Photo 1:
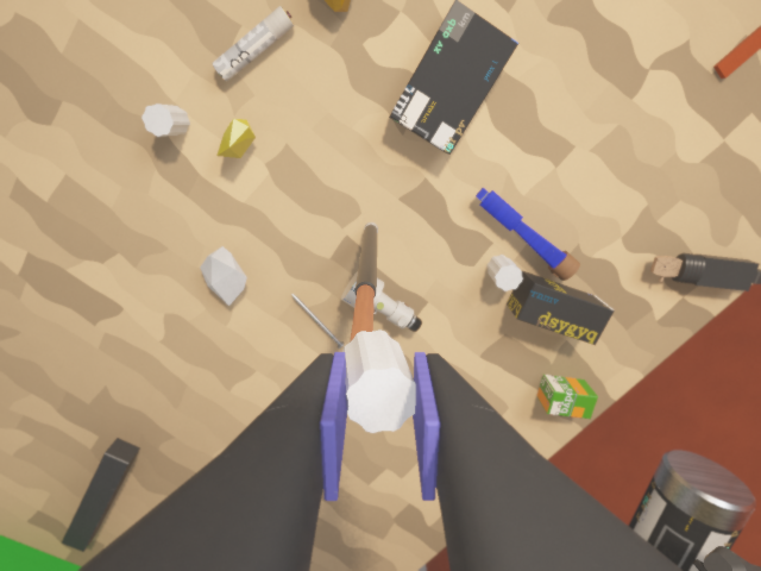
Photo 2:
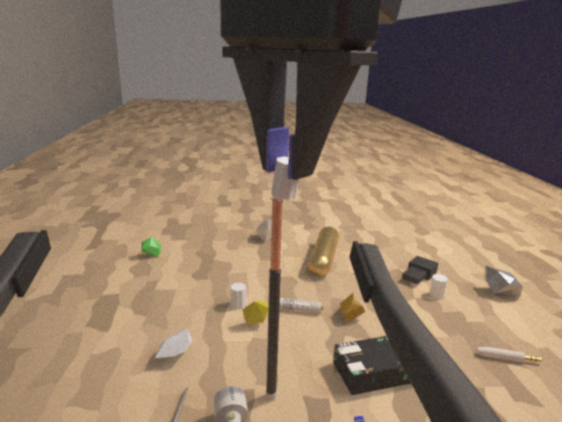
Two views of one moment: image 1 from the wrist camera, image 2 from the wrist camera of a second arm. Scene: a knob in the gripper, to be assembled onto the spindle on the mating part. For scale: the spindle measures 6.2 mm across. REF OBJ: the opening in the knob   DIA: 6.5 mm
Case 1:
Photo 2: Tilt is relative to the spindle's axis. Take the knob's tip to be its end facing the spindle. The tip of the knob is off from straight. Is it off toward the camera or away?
away
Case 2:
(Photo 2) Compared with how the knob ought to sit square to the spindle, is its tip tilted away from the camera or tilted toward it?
Away from the camera
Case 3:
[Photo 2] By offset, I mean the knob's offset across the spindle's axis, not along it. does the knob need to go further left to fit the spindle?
yes
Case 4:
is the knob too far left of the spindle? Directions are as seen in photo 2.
no
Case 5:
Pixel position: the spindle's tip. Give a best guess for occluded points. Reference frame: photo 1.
(359, 358)
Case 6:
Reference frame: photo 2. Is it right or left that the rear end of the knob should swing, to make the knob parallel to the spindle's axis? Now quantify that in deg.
left, 8°
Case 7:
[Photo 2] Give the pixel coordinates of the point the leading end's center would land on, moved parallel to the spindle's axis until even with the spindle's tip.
(283, 198)
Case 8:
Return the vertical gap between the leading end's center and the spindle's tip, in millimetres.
2.4 mm
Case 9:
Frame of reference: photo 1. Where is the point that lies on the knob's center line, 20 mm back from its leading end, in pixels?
(382, 398)
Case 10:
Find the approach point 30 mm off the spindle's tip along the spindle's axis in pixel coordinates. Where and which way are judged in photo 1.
(353, 436)
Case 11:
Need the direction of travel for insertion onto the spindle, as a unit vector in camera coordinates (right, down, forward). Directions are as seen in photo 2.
[-0.03, 0.93, 0.36]
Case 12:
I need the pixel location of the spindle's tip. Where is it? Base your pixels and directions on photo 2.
(277, 198)
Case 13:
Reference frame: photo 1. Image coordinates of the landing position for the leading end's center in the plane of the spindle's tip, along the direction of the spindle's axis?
(372, 352)
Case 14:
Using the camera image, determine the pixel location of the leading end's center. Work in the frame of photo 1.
(371, 357)
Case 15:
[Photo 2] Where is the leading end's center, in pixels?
(283, 195)
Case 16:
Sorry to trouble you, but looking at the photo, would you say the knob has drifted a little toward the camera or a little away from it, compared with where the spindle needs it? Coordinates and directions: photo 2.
toward
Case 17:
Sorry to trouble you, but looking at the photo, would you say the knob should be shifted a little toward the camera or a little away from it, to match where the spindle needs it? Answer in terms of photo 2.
away
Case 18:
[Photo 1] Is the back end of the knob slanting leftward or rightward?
It slants rightward.
